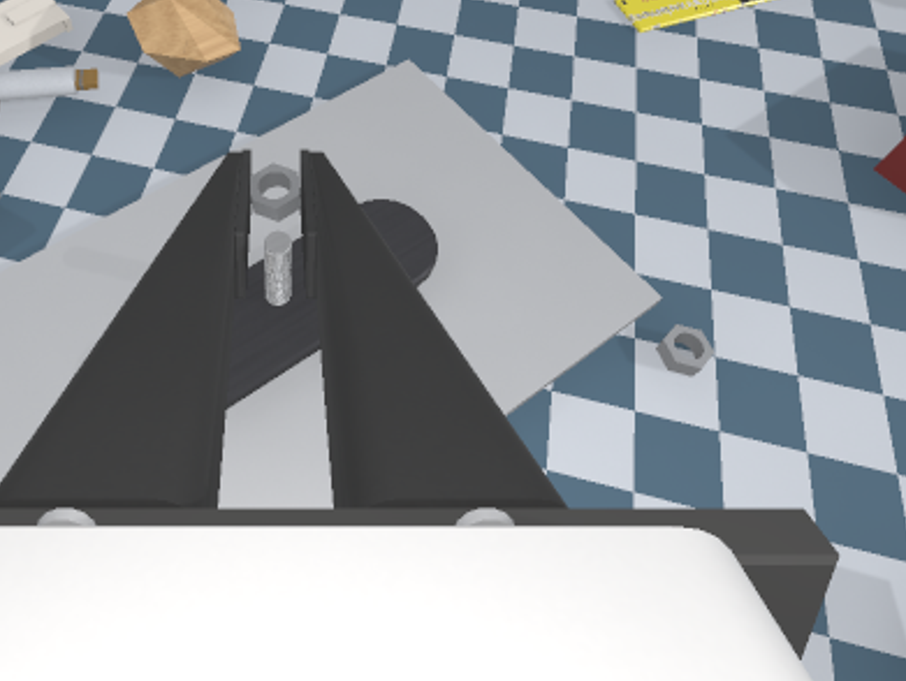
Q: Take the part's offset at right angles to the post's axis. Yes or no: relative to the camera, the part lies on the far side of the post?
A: Yes

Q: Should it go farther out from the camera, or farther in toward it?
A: Farther in toward the camera, 4 mm.

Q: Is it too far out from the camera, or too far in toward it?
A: Too far out from the camera, 4 mm.
